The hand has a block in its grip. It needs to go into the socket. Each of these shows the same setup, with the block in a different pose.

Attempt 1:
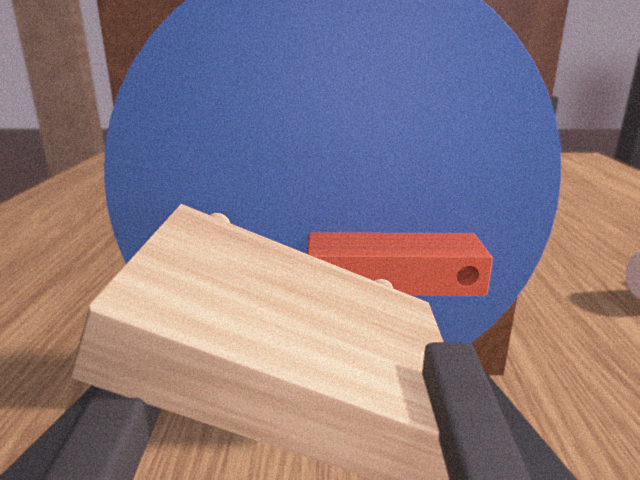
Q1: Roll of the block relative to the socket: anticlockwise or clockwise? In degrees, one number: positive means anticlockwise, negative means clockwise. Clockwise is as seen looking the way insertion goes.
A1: -23

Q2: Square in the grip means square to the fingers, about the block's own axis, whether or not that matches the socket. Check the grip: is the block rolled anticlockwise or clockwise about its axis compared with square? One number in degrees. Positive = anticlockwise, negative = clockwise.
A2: -23

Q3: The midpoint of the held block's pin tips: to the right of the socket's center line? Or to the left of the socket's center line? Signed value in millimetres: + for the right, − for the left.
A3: -25.7
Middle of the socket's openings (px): (398, 276)
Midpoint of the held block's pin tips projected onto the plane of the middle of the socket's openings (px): (305, 220)
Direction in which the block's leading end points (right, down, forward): [0.02, -0.38, 0.93]

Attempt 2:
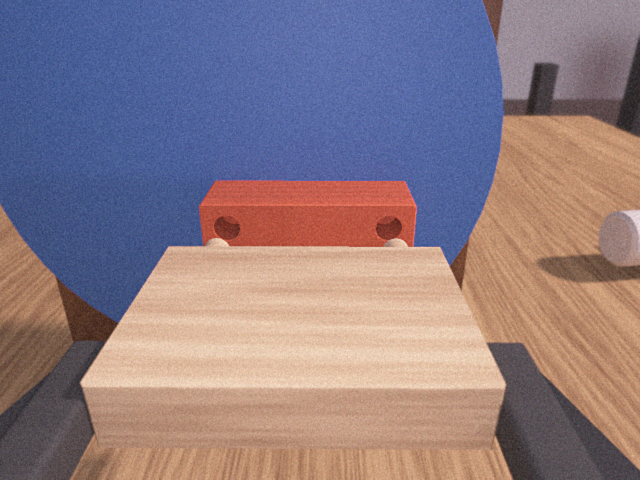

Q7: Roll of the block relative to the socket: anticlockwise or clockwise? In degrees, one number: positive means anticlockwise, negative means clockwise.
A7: 0

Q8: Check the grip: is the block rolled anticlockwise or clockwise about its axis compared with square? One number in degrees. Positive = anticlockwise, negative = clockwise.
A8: 0

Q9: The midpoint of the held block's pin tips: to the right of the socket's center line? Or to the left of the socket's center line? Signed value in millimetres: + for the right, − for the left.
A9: 0.0
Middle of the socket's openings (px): (307, 228)
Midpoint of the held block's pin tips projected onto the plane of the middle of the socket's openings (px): (307, 228)
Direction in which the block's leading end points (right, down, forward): [0.01, -0.43, 0.90]

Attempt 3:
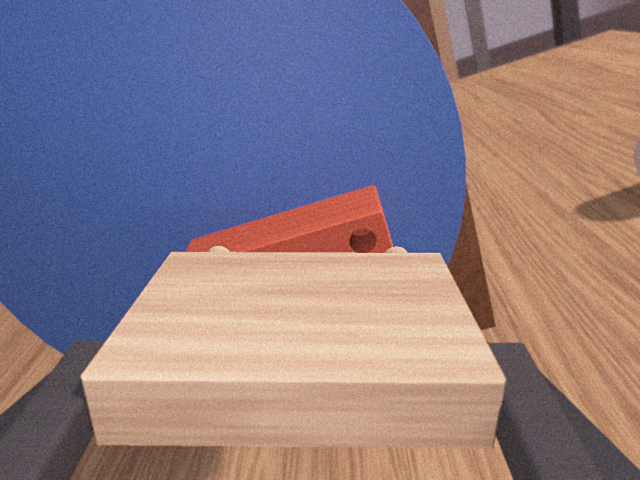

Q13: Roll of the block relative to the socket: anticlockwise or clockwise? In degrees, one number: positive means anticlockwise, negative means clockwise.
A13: -18

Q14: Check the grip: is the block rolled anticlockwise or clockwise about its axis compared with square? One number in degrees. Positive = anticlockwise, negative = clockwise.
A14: 0

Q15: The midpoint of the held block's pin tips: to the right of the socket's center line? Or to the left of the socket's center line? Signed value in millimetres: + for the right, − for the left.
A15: 5.9
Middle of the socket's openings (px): (282, 264)
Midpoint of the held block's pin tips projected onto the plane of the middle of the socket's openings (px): (308, 248)
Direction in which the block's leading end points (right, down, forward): [0.01, -0.38, 0.92]

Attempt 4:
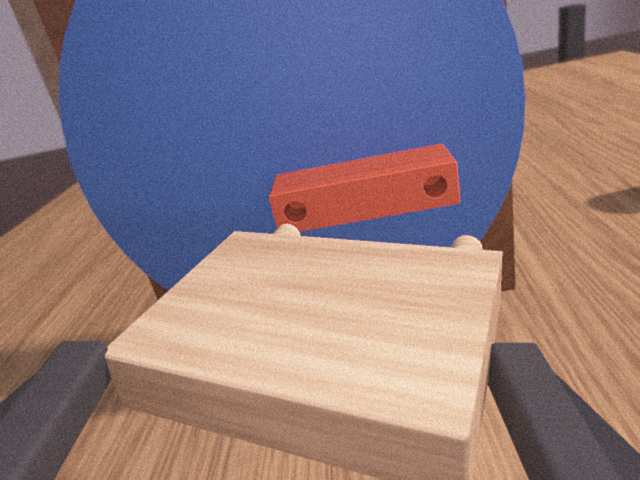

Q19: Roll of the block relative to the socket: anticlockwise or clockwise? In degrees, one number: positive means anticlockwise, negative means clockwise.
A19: -4

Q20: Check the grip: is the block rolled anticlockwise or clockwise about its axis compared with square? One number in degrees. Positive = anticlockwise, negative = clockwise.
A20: 9
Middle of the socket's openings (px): (364, 199)
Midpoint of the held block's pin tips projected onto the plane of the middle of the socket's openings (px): (363, 186)
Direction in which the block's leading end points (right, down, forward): [0.39, -0.49, 0.78]

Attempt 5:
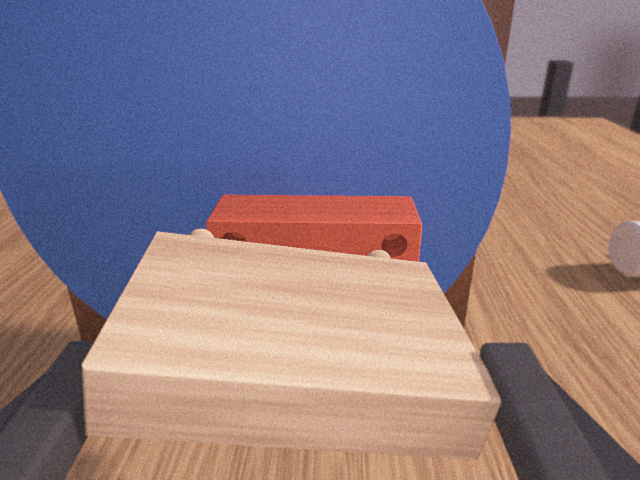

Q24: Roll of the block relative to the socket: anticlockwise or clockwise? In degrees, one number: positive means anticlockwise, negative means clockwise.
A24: -10

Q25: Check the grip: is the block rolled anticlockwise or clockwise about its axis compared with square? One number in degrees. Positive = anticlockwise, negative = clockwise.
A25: -9

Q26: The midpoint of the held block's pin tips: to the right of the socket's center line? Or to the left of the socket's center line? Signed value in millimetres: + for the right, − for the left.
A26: -5.3
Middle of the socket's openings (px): (313, 245)
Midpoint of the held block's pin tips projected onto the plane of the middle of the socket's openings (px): (295, 231)
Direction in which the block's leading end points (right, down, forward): [-0.07, -0.43, 0.90]

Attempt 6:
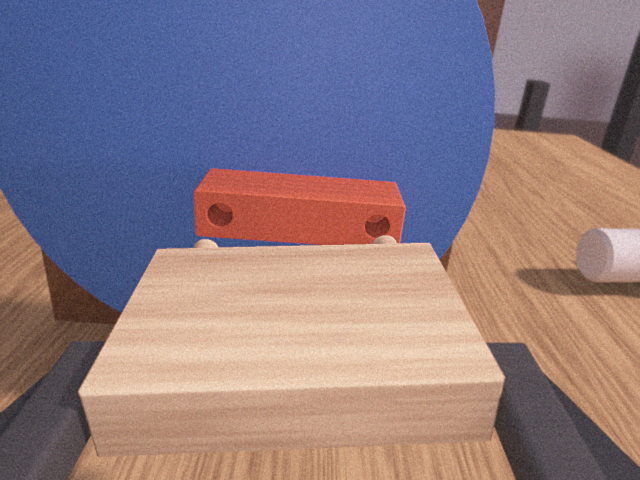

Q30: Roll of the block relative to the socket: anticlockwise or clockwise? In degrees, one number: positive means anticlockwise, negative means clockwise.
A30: 4

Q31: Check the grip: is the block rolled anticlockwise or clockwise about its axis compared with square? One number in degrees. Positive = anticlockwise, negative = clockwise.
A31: 0
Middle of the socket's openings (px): (298, 221)
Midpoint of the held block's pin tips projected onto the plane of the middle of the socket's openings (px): (298, 221)
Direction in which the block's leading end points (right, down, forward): [-0.05, -0.44, 0.90]

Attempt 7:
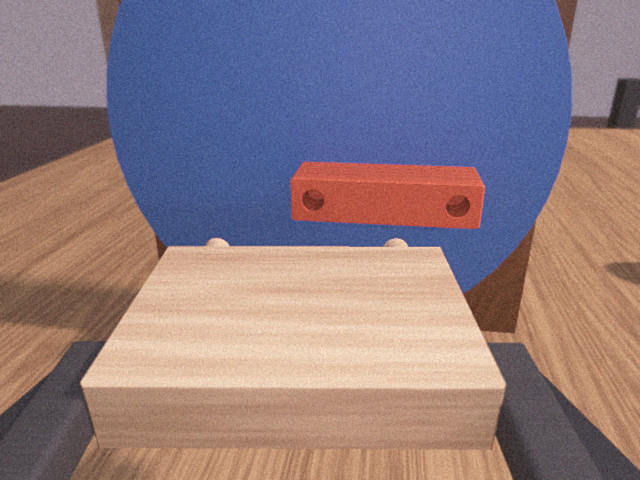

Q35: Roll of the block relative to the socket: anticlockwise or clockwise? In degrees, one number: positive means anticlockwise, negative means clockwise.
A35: 0

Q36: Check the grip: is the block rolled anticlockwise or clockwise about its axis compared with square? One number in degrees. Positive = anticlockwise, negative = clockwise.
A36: 0

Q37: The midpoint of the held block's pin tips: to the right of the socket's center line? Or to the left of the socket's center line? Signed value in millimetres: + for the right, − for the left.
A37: -17.5
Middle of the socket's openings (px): (384, 203)
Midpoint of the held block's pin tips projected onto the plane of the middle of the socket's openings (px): (324, 203)
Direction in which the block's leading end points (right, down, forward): [0.01, -0.43, 0.90]

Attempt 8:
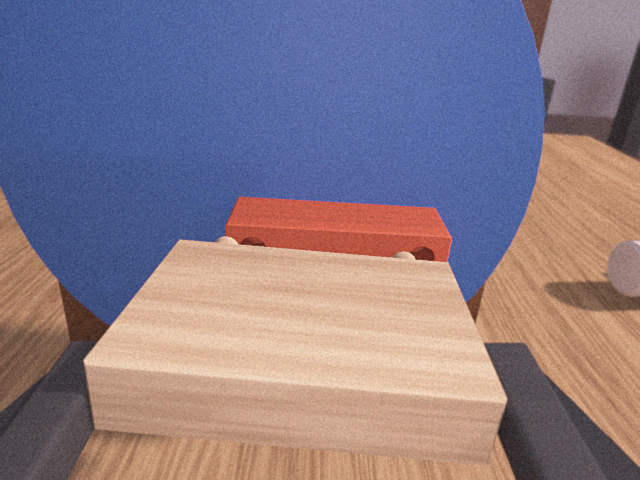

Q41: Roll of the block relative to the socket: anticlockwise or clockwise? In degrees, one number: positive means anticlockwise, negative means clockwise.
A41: -1

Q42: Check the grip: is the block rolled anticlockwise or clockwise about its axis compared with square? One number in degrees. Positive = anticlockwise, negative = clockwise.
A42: -4

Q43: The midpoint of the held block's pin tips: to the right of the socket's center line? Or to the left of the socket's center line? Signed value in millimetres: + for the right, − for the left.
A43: -5.6
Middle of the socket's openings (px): (337, 254)
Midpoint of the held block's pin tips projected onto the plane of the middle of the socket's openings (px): (314, 246)
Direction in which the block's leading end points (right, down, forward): [0.05, -0.40, 0.92]
